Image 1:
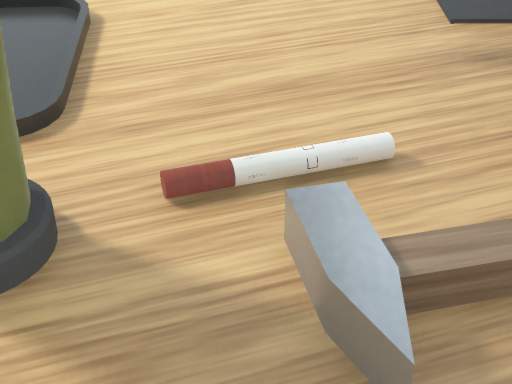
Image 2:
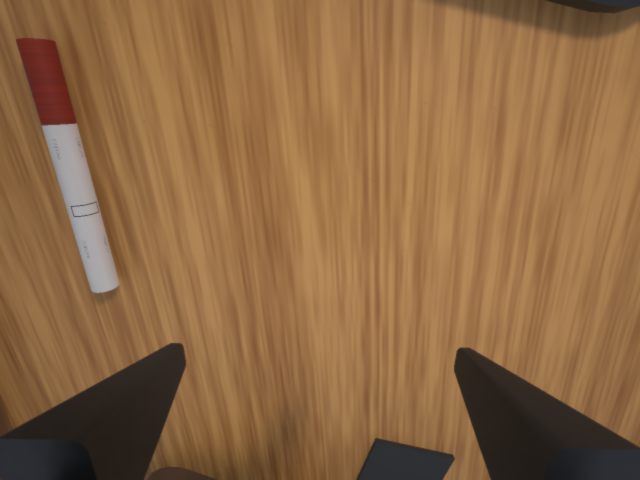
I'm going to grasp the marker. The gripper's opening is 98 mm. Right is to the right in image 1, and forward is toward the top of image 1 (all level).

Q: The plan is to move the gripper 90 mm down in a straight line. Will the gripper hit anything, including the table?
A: No.
